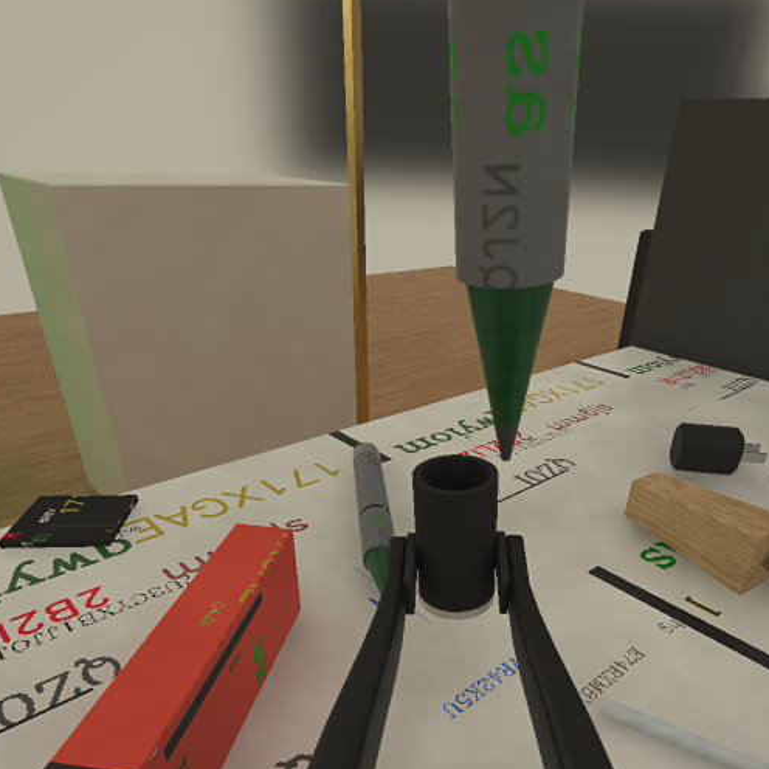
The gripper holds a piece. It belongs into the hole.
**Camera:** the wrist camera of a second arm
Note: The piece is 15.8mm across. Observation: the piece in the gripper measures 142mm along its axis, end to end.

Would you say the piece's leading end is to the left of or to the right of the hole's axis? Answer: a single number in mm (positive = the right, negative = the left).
+10.2

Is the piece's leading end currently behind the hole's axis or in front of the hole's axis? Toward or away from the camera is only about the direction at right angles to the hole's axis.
In front

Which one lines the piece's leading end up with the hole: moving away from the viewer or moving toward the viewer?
Away

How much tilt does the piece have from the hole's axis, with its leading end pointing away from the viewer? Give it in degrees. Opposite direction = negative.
+3.3
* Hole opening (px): (455, 473)
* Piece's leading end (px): (505, 459)
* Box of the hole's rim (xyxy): [420, 457, 490, 490]
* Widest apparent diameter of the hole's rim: 70 px
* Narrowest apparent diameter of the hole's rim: 32 px
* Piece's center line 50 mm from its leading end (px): (512, 118)
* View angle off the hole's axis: 62.5 degrees
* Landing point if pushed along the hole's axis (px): (502, 543)
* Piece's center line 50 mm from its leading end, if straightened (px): (518, 118)
